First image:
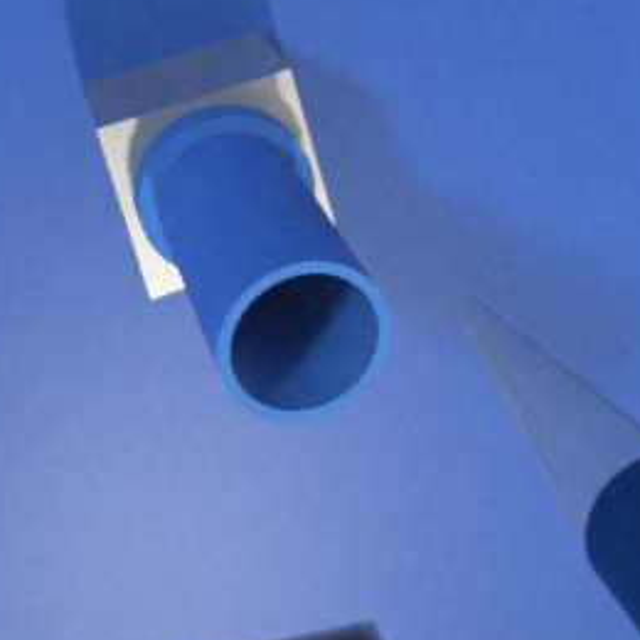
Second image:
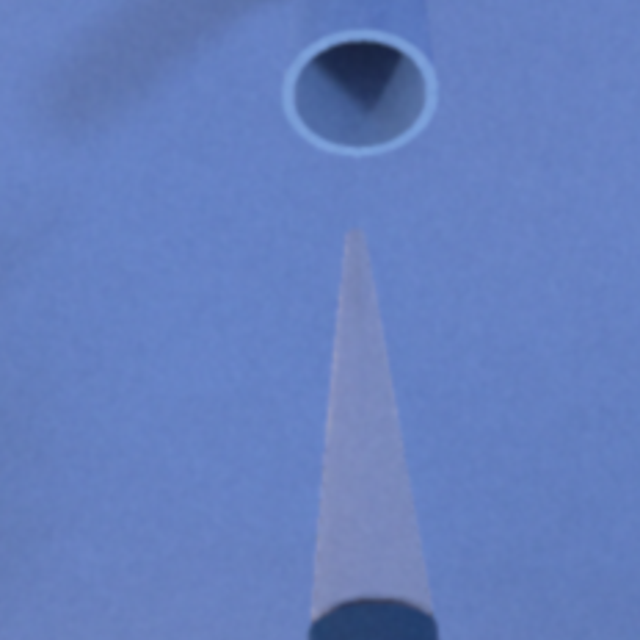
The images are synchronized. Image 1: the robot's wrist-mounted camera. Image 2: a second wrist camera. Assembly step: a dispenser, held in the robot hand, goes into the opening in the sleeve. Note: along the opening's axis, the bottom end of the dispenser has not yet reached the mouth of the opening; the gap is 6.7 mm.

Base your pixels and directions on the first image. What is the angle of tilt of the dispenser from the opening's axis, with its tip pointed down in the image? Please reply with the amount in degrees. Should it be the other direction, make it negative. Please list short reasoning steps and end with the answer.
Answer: Tip at (468, 306)
30 mm back along its center line: (567, 421)
If it were straight, that would be at (563, 426)
The difference has a component of 4.5 px up in the image
At about 10.78 px/mm, that's 4.5 / 10.78 = 0.4 mm
Its back end leans asin(0.4 / 30) = 1° that way, so its tip points down in the image
Answer: 1
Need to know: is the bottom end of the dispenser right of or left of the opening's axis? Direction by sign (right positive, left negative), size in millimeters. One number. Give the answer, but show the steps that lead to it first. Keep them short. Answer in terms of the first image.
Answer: Tip at (468, 306), opening at (306, 342)
Gap along the axis ≈ 6.7 mm
Pushed straight in, it lands at (450, 284)
Its miss has a component of 149.0 px right
Scale that way ≈ 10.1 px/mm
Offset = 149.0 / 10.1 = 14.8 mm
Answer: 14.8
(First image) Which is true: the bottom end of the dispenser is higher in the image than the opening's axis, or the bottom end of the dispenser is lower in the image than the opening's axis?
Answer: Higher
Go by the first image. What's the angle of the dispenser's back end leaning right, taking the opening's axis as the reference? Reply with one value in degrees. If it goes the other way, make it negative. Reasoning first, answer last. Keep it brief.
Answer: Tip at (468, 306)
30 mm back along its center line: (567, 421)
If it were straight, that would be at (563, 426)
The difference has a component of 3.9 px right
At about 11.48 px/mm, that's 3.9 / 11.48 = 0.3 mm
Its back end leans asin(0.3 / 30) = 1° that way, so its tip points left
Answer: 1
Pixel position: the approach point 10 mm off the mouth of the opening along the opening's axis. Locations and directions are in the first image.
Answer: (326, 380)
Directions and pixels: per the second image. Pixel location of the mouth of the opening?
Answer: (360, 95)
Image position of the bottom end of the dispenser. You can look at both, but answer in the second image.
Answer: (355, 234)
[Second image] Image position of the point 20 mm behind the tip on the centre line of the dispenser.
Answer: (360, 362)
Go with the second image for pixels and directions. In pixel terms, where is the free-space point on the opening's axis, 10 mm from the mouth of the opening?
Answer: (361, 144)
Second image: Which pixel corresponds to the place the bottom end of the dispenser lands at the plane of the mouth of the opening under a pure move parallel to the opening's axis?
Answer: (355, 200)
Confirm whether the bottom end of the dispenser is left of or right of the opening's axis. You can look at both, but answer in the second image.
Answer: Left
